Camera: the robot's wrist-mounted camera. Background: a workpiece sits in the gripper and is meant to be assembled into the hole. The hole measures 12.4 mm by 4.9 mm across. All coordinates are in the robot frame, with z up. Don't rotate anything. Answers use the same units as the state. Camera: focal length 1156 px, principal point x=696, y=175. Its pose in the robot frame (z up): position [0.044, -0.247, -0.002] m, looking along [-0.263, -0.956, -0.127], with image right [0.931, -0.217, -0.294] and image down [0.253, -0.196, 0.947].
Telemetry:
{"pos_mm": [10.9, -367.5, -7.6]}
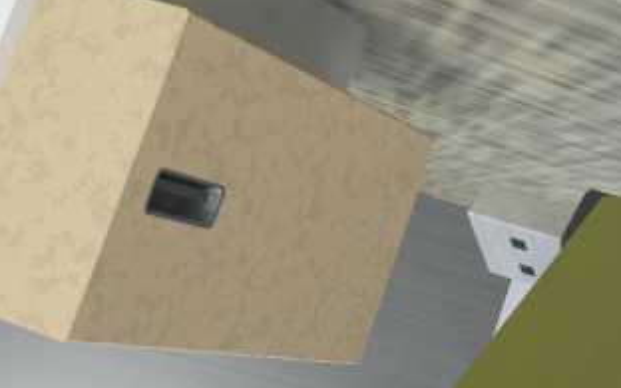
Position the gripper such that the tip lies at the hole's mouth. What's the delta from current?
[-41.8, -4.8, 7.2]

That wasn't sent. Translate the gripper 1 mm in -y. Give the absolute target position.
[10.9, -368.5, -7.6]
